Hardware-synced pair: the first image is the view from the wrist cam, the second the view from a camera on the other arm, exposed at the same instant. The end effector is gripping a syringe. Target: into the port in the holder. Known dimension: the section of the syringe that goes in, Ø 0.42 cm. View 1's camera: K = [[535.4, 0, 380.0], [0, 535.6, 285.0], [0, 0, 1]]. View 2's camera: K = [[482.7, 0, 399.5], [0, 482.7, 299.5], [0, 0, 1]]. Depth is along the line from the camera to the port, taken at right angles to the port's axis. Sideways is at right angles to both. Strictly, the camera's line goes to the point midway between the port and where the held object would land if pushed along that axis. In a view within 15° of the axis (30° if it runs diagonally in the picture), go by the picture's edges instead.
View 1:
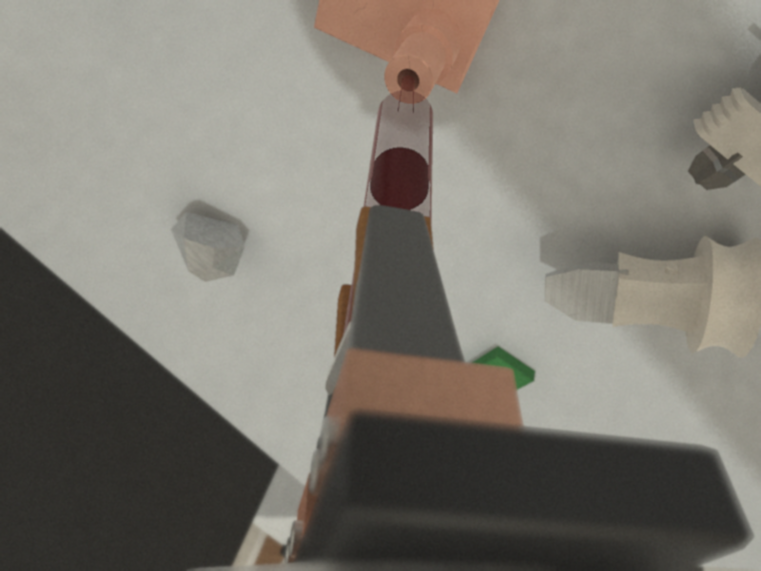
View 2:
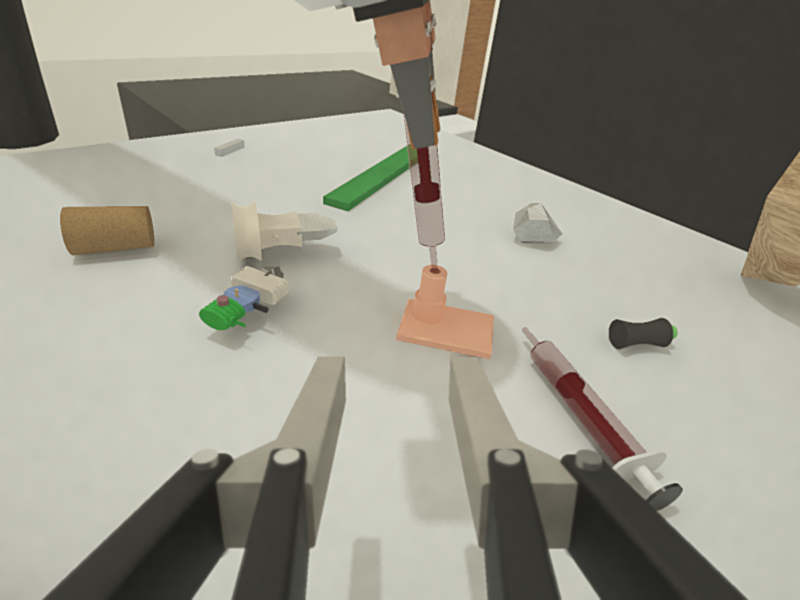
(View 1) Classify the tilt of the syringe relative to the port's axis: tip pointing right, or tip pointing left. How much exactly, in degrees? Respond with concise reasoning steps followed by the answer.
Tip at (408, 81)
50 mm back along its center line: (398, 193)
If it were straight, that would be at (347, 180)
The difference has a component of 50.0 px right
At about 4.71 px/mm, that's 50.0 / 4.71 = 10.6 mm
Its rear end leans asin(10.6 / 50) = 12° that way, so its tip points left
=> left, 12°

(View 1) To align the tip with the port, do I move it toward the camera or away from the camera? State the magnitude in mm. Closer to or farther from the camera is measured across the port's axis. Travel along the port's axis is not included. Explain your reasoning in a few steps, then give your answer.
View 1: tip at (408, 81), port at (408, 80)
View 2: tip at (434, 270), port at (435, 270)
Let g be the gap along the axis, d the offset away from view 1's camera, and s the offset to the right in view 1
s ≈ 0.1 mm
In view 1 it looks 0.2 mm out along the axis: 0.47 g + 0.88 d = 0.2
In view 2 it looks 0.4 mm out along the axis: 0.86 g + 0.5 d + 0.12 s = 0.4
Solving: g = 0.5 mm, d = 0.0 mm
=> 0.0 mm

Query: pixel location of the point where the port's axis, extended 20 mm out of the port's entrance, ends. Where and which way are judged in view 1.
(387, 113)

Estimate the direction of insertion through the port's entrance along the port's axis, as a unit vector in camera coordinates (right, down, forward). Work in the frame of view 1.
[0.29, -0.68, 0.67]

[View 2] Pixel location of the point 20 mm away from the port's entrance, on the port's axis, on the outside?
(440, 238)

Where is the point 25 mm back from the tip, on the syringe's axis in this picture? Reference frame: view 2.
(430, 229)

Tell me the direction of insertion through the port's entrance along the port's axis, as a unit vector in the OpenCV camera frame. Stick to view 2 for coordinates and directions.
[-0.10, 0.81, 0.57]

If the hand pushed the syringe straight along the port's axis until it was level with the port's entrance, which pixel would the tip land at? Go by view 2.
(434, 271)

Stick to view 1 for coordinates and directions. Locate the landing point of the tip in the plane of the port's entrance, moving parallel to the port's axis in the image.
(408, 80)
